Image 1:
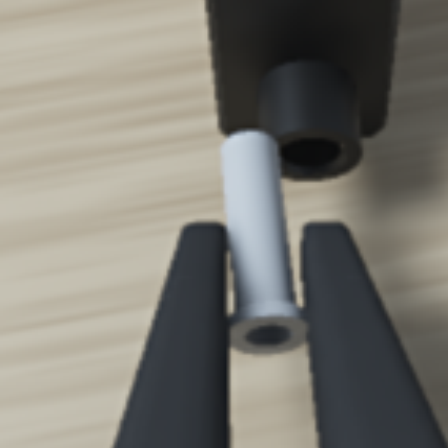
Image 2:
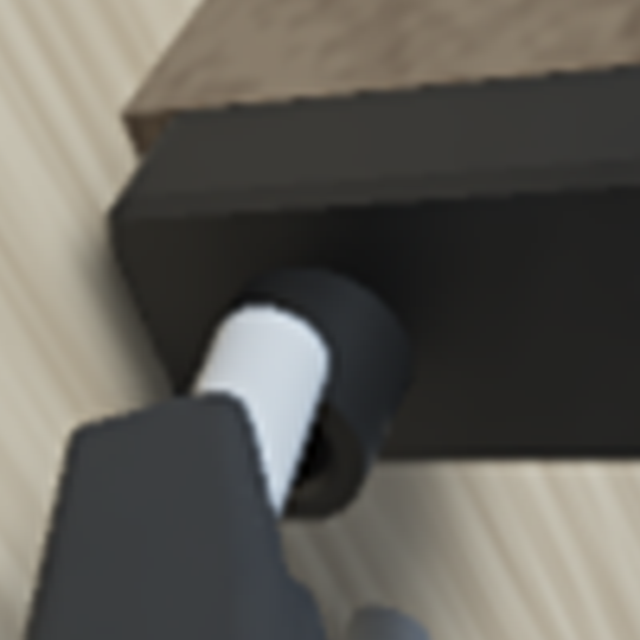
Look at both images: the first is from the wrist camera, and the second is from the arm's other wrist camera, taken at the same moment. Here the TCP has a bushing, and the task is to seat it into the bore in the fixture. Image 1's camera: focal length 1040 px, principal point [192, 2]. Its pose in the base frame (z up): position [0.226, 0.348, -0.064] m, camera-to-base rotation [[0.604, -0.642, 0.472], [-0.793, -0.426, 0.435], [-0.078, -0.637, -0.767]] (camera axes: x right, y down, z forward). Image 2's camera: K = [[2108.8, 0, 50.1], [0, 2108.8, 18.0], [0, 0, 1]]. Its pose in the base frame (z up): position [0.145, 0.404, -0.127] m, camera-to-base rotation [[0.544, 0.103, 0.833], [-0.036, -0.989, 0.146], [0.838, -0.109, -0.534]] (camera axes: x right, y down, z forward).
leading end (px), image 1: [249, 148]
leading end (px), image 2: [271, 353]
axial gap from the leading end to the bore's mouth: 1 mm
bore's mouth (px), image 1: [311, 156]
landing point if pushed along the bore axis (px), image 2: [274, 348]
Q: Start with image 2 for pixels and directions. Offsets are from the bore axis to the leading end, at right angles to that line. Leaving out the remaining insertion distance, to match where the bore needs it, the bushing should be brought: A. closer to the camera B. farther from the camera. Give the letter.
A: B
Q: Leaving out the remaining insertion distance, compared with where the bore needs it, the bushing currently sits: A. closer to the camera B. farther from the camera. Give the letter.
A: A
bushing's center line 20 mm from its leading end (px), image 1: [261, 263]
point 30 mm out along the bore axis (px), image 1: [324, 342]
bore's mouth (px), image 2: [268, 445]
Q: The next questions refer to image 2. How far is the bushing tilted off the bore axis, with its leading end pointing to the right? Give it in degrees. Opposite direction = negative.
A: -5
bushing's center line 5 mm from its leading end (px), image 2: [255, 398]
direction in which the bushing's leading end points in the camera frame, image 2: [0.33, -0.55, 0.77]
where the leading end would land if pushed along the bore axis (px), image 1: [249, 145]
